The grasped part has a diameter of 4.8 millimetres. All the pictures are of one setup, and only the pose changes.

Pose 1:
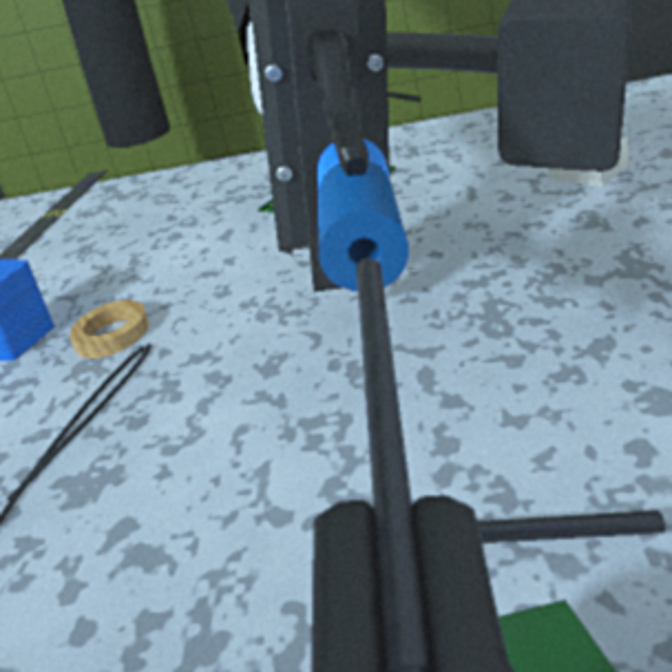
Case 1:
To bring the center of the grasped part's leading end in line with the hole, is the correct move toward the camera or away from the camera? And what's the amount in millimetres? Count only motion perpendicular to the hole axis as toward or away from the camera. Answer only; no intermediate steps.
Away, 4.0 mm

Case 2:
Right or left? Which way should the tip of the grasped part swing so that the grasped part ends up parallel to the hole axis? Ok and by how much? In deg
Left, 2°

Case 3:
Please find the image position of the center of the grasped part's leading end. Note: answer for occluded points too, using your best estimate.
(368, 267)

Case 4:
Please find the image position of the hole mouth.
(364, 252)

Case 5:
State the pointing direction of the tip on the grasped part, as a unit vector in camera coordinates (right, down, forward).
[-0.01, -0.43, 0.90]

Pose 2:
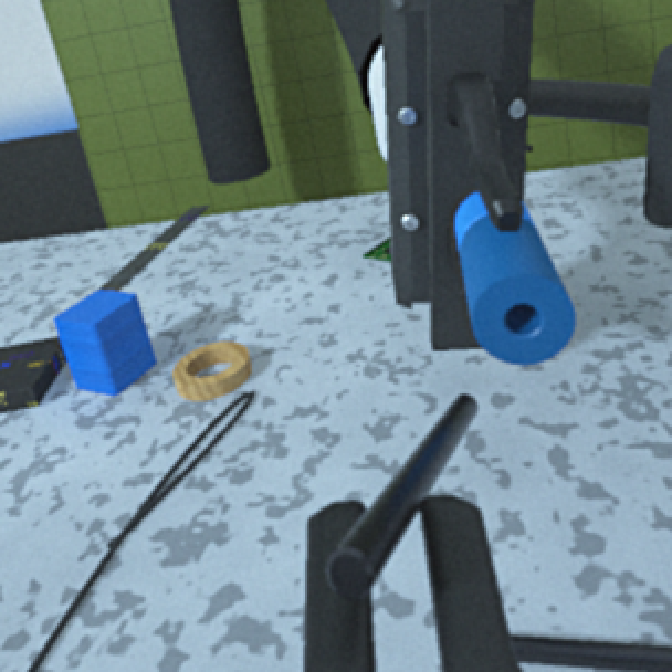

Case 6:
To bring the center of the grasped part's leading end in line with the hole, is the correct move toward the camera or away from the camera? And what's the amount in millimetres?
Toward, 14.3 mm

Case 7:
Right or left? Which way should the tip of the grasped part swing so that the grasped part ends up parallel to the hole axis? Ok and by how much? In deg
Left, 9°

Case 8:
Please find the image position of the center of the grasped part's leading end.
(466, 406)

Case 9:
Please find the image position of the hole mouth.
(523, 320)

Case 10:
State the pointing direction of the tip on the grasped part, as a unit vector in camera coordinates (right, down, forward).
[0.34, 0.10, 0.93]

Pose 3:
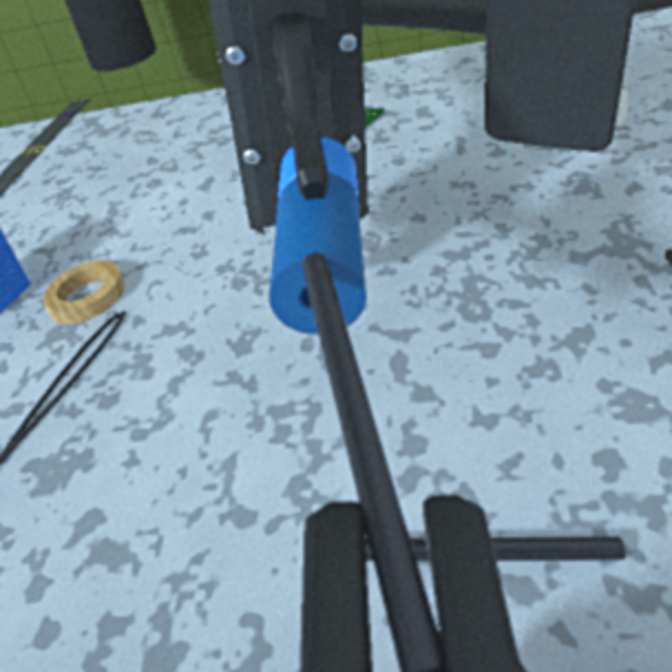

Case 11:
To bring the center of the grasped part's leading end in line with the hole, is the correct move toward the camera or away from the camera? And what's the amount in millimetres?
Away, 8.9 mm

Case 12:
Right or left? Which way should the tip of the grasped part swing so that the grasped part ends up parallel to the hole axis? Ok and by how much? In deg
Right, 10°

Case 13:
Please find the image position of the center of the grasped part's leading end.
(314, 261)

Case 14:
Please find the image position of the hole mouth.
(317, 298)

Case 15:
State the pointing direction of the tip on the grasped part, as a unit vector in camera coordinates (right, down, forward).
[-0.18, -0.46, 0.87]

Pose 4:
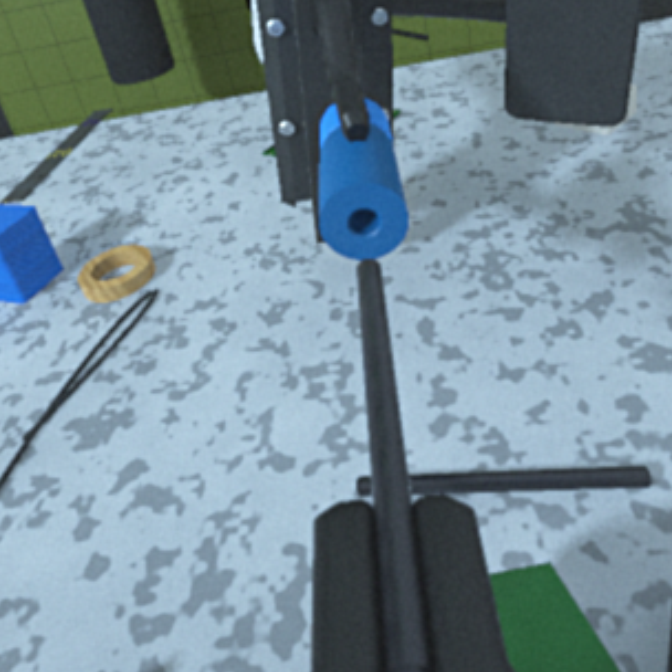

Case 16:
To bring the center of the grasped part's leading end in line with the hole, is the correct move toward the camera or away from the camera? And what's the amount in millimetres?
0.0 mm

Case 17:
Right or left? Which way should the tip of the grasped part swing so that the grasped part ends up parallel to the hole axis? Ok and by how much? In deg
0°

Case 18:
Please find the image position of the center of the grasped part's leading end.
(368, 267)

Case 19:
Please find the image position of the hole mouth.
(364, 223)

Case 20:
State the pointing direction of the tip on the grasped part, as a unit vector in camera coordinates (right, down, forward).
[-0.01, -0.43, 0.90]

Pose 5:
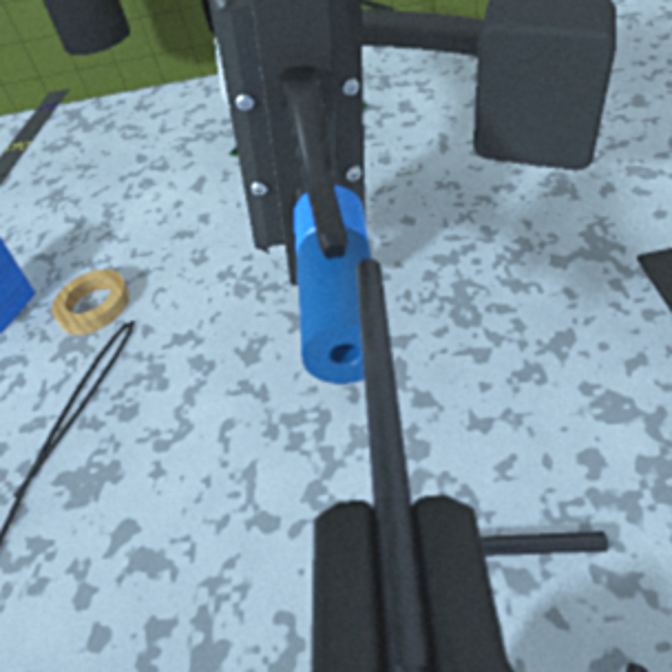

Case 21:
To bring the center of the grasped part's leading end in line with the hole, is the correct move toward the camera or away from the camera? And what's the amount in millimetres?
Away, 27.4 mm

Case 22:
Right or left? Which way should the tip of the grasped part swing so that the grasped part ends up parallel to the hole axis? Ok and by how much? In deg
Left, 3°

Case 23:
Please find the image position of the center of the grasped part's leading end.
(368, 267)

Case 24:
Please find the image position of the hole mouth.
(345, 355)

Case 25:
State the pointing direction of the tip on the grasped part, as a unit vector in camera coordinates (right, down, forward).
[-0.01, -0.43, 0.90]

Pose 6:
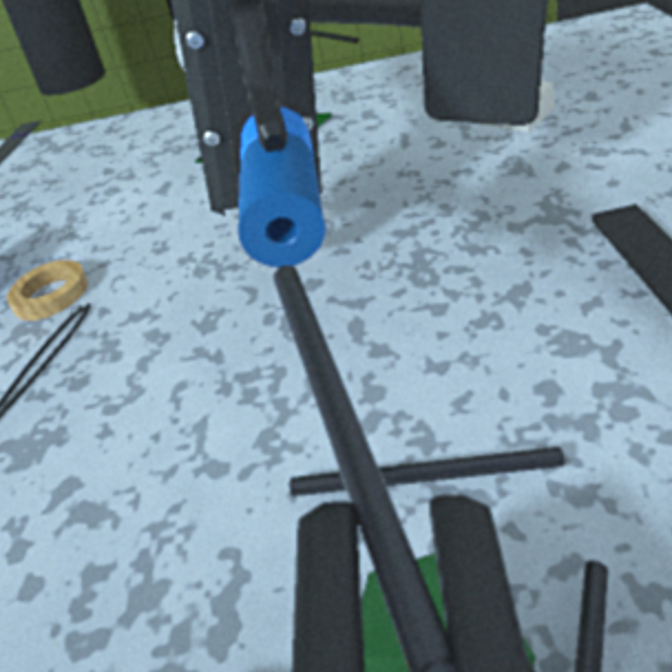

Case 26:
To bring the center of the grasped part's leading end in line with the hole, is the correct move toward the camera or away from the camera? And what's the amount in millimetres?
Away, 3.7 mm

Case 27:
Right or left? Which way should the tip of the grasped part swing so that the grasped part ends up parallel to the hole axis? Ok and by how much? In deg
Right, 10°

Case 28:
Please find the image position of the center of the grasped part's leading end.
(285, 274)

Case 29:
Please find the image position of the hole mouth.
(282, 231)

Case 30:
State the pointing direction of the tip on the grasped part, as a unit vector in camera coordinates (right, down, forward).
[-0.27, -0.42, 0.87]

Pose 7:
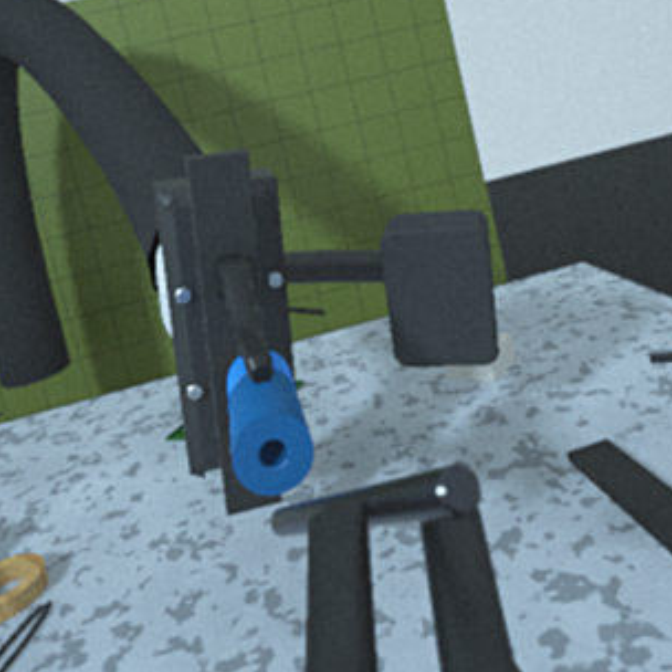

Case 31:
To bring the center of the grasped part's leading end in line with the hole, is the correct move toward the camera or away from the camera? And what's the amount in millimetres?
Away, 1.9 mm

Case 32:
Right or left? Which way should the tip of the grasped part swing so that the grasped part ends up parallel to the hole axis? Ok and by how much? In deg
Right, 15°

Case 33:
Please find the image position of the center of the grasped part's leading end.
(282, 521)

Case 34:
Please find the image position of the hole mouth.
(273, 454)

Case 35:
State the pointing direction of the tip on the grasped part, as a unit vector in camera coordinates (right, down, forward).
[-0.31, 0.48, 0.82]

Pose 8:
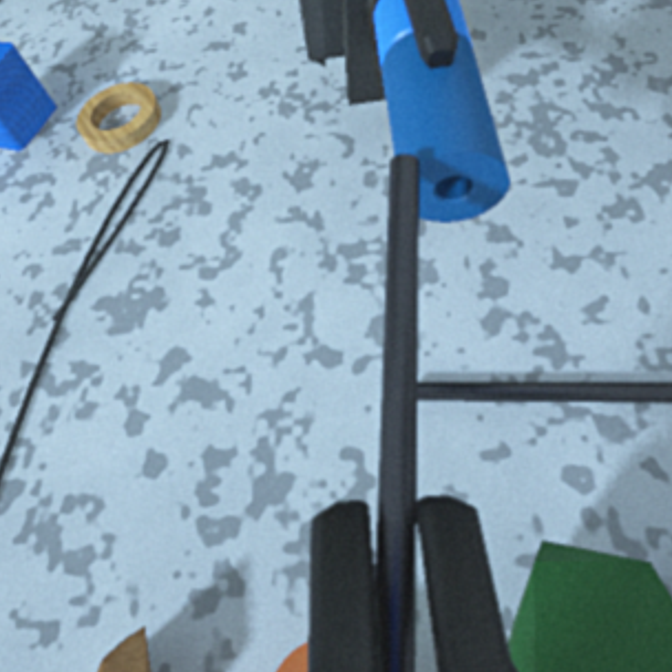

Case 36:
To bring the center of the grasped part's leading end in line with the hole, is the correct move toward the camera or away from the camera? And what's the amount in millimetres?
Away, 10.3 mm

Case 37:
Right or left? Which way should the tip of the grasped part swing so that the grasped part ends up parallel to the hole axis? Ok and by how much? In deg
Left, 9°

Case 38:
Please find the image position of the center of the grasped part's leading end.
(404, 160)

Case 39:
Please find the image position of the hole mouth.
(454, 189)

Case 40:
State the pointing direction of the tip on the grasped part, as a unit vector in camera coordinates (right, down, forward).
[0.08, -0.84, 0.54]
